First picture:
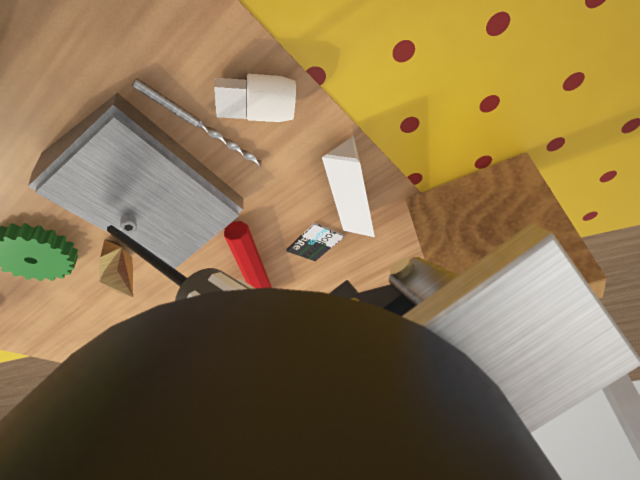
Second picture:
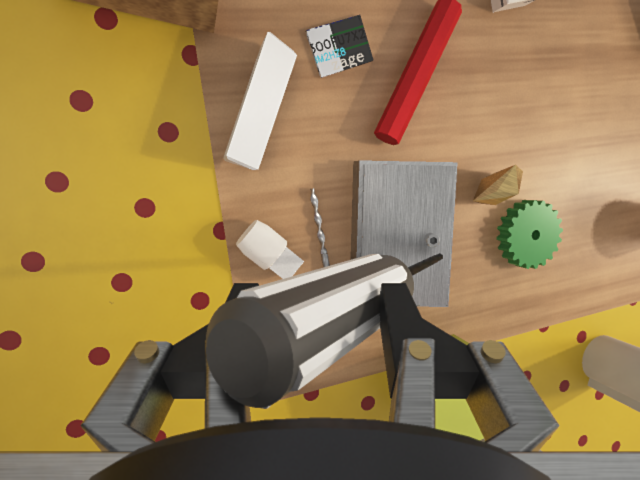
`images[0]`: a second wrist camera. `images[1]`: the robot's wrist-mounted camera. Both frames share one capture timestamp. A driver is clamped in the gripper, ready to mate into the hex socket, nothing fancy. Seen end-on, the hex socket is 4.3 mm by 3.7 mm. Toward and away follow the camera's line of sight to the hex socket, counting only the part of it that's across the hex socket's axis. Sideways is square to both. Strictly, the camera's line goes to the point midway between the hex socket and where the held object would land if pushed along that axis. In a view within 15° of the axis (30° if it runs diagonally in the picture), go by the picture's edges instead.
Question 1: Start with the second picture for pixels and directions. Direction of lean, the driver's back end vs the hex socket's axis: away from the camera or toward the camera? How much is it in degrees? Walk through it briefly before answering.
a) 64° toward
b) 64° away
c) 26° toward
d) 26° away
Tip at (439, 256)
50 mm back along its center line: (412, 270)
If it were straight, that would be at (476, 278)
The difference has a component of 53.6 px toward the camera
At about 2.42 px/mm, that's 53.6 / 2.42 = 22.1 mm
Its back end leans asin(22.1 / 50) = 26° that way, so its tip points away from the camera
Answer: c

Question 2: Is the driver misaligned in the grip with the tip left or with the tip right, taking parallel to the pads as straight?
Right

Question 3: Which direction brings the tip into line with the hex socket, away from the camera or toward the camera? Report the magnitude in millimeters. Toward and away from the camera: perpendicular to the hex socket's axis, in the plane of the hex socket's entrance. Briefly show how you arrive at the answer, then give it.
The second picture: tip at (439, 256), hex socket at (433, 240)
The first picture: tip at (110, 228), hex socket at (128, 227)
Let g be the gap along the axis, d the offset away from the second picture's camera, and s the offset downward in the second picture
s ≈ 5.7 mm
In the second picture it looks 6.5 mm out along the axis: 0.3 g + 0.95 d - 0.04 s = 6.5
In the first picture it looks 0.4 mm out along the axis: 0.61 g + 0.3 d - 0.73 s = 0.4
Solving: g = 4.7 mm, d = 5.6 mm
Answer: Toward, 5.6 mm

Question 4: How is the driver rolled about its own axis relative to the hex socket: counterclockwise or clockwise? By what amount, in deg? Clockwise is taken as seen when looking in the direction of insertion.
Hard to tell from this view: somewhere between 22° clockwise and 10° counterclockwise. I'd look again from closer, or from another side.
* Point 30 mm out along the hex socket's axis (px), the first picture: (130, 271)
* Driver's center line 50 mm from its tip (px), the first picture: (158, 263)
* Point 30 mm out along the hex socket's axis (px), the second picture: (451, 249)
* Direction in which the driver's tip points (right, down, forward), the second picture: [0.48, -0.07, 0.87]
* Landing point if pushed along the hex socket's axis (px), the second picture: (437, 255)
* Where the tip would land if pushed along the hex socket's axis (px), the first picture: (110, 222)
